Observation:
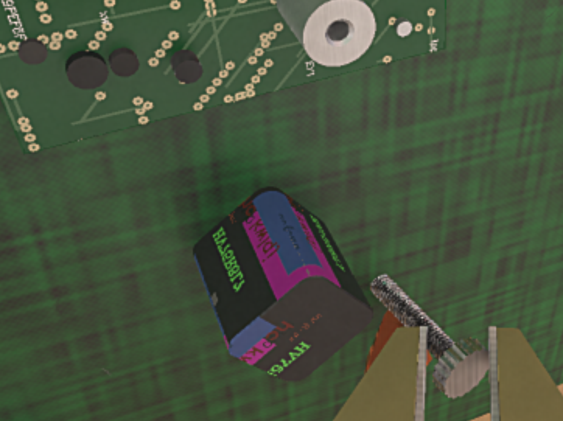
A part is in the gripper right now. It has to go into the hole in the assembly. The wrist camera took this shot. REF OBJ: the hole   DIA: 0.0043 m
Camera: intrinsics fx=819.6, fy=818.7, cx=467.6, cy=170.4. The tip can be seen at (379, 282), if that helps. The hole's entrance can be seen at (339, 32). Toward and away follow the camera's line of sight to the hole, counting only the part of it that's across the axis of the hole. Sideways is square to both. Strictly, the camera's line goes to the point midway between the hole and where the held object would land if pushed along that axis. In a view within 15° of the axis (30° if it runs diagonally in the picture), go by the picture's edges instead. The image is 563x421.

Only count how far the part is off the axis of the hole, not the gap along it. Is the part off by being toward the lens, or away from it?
Away from the lens, 22.7 mm.
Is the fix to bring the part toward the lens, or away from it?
Toward the lens, 22.7 mm.
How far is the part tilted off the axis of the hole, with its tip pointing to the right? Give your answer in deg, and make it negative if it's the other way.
-11
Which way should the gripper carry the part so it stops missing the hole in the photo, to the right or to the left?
It should carry it to the right.
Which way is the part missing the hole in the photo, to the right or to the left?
It's missing it to the left.
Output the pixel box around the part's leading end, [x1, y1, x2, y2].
[369, 273, 388, 291]
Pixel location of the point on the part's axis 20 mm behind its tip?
(450, 355)
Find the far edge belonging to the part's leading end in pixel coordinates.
(383, 288)
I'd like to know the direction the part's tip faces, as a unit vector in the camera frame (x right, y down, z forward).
[-0.63, -0.50, 0.59]
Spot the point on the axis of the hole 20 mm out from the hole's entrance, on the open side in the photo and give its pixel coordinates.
(382, 88)
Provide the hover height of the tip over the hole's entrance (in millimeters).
36.4 mm
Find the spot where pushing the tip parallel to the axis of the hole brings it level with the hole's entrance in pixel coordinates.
(308, 162)
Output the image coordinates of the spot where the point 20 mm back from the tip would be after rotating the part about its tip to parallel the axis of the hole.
(428, 368)
